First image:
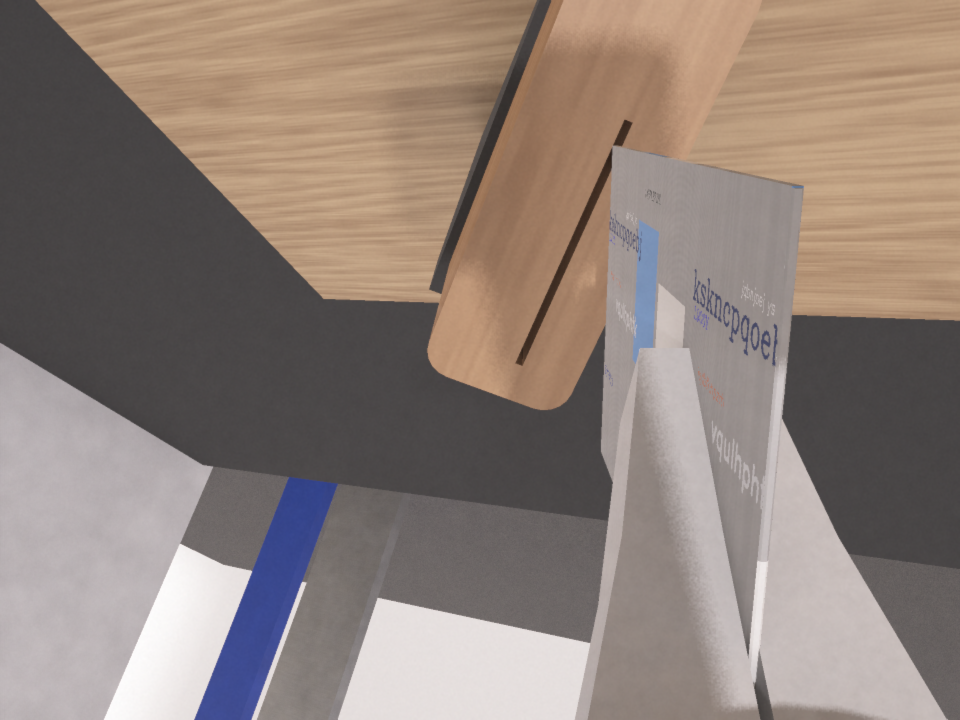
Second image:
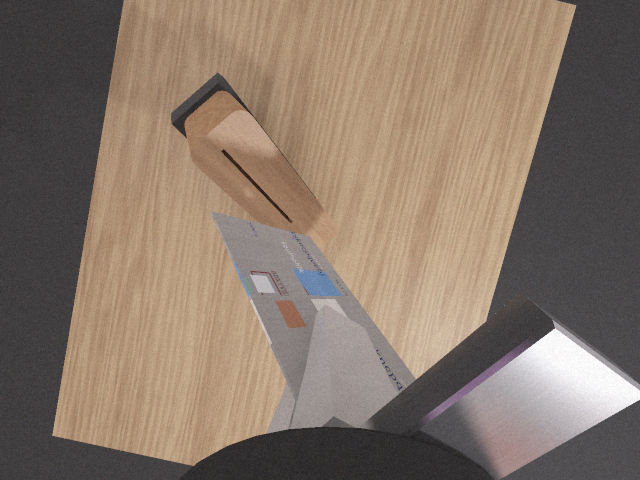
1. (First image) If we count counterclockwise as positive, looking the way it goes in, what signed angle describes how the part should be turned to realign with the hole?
-21°
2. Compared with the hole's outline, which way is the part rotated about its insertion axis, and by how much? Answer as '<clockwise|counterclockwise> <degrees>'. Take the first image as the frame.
counterclockwise 21
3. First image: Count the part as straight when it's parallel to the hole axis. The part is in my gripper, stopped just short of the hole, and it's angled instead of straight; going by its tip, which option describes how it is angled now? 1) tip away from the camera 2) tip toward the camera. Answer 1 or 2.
1
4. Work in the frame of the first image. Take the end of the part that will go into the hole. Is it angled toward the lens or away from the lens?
Away from the lens
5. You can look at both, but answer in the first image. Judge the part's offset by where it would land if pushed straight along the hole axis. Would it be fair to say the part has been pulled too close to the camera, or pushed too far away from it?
pushed
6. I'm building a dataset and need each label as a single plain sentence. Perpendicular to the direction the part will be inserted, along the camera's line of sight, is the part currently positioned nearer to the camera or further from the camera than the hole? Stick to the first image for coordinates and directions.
It is positioned further from the camera.
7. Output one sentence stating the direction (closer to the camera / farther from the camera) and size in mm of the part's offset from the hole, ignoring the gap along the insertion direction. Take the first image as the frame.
The part is 2.1 mm farther from the camera.
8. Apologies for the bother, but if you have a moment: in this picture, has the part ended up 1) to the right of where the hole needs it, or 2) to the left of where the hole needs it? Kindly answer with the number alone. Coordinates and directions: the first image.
1
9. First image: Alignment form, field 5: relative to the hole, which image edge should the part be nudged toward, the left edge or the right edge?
Left edge
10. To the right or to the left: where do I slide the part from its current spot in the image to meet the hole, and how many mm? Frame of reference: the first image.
To the left, 5.6 mm
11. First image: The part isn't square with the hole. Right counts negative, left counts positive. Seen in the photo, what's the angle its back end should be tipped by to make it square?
6°
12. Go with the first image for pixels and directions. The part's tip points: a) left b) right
a
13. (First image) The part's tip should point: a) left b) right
b
